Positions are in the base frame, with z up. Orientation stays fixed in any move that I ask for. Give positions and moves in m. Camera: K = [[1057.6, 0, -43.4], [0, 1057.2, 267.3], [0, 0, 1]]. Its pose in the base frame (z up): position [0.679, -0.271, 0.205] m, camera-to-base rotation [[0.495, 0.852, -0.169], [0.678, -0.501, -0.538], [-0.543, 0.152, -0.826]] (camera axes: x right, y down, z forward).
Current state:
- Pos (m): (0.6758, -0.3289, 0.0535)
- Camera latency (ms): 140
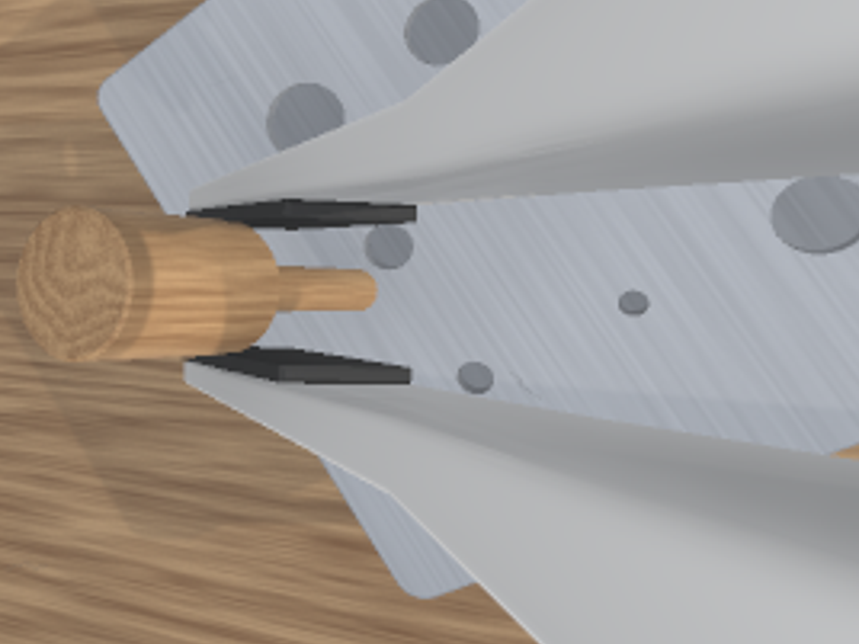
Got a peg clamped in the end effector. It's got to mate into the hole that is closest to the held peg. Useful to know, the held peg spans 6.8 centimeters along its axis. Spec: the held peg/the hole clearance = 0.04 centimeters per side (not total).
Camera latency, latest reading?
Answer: 140 ms

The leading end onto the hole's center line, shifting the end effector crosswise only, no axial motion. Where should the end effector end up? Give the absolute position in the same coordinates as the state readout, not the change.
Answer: (0.6723, -0.3217, 0.0535)
